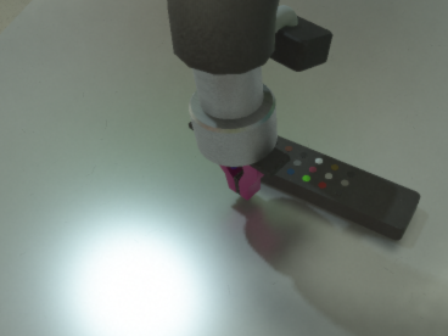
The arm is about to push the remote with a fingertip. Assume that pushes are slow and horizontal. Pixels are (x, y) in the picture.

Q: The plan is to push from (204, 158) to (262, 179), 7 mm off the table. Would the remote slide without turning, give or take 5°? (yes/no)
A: yes
